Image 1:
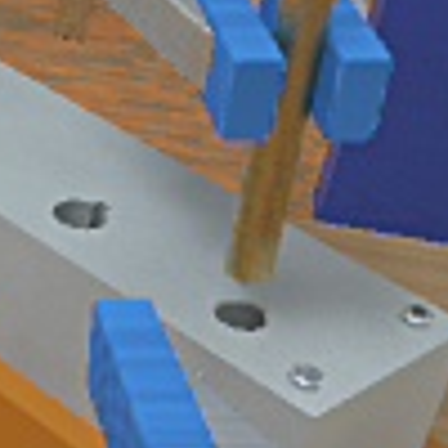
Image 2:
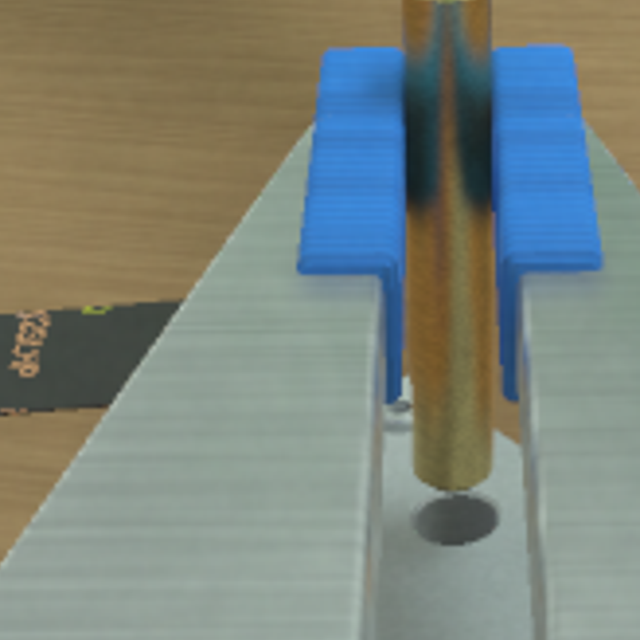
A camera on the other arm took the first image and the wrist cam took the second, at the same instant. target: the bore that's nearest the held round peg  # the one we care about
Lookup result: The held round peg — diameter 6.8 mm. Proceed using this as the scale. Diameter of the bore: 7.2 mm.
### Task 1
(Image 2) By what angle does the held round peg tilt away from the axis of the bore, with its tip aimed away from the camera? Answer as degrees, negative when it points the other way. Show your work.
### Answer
Tip at [452, 474]
30 mm back along its center line: [449, 152]
If it were straight, that would be at [427, 154]
The difference has a component of 0.6 px further from the camera
At about 5.86 px/mm, that's 0.6 / 5.86 = 0.1 mm
Its tail end leans asin(0.1 / 30) = 0° that way
So: 0

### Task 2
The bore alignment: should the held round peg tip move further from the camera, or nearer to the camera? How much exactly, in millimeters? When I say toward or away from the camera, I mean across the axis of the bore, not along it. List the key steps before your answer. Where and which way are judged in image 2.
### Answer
Image 2: tip at [452, 474], bore at [455, 516]
Image 1: tip at [247, 274], bore at [241, 314]
Let g be the gap along the axis, d the offset away from image 2's camera, and s the offset to the right in image 2
s ≈ 0.0 mm
In image 2 it looks 3.5 mm out along the axis: 0.8 g + 0.6 d = 3.5
In image 1 it looks 5.5 mm out along the axis: 0.84 g - 0.49 d - 0.22 s = 5.5
Solving: g = 5.6 mm, d = -1.6 mm
So: further, 1.6 mm

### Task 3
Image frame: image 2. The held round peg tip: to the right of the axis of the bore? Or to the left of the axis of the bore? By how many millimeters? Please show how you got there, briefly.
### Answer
Tip at [452, 474], bore at [455, 516]
Gap along the axis ≈ 5.6 mm
Pushed straight in, it lands at [457, 528]
Its miss has a component of 0.3 px to the right
Scale that way ≈ 11.67 px/mm
Offset = 0.3 / 11.67 = 0.0 mm
So: 0.0 mm
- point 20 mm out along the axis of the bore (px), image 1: [276, 190]
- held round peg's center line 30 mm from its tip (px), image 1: [290, 77]
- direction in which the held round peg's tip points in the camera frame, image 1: [-0.02, 0.77, 0.63]
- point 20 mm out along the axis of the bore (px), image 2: [439, 317]
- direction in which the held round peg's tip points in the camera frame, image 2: [0.01, 0.88, 0.47]
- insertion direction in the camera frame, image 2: [0.06, 0.88, 0.47]
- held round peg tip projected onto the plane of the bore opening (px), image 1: [238, 307]

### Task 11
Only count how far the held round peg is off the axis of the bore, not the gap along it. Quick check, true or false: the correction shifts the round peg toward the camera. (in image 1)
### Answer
True

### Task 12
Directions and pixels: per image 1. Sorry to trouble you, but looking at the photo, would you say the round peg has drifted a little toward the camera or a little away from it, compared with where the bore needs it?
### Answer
away

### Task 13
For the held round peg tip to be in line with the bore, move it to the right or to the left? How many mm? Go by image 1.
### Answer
right, 0.7 mm
